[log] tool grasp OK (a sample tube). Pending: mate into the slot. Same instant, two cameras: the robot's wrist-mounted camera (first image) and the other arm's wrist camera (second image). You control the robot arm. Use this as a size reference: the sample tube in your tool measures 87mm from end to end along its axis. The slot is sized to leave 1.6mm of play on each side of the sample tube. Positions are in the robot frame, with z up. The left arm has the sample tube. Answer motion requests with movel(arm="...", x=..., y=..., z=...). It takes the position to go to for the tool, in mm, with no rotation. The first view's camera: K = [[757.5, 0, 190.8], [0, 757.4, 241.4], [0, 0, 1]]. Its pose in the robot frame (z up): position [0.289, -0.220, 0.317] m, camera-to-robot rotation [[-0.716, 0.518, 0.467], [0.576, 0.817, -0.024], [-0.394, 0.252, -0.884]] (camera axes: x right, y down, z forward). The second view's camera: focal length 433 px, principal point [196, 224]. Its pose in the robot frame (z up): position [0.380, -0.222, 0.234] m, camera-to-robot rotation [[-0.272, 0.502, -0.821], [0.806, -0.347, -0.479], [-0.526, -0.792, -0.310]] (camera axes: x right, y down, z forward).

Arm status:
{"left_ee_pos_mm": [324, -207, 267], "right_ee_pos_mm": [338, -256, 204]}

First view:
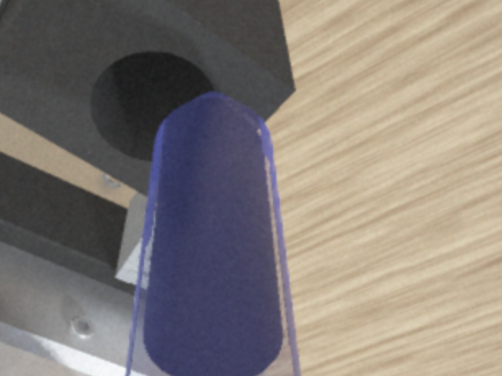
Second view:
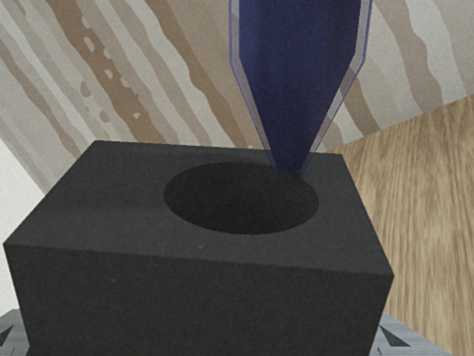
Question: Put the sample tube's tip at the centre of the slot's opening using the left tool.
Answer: movel(arm="left", x=331, y=-211, z=270)

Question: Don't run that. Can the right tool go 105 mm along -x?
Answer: movel(arm="right", x=233, y=-256, z=204)
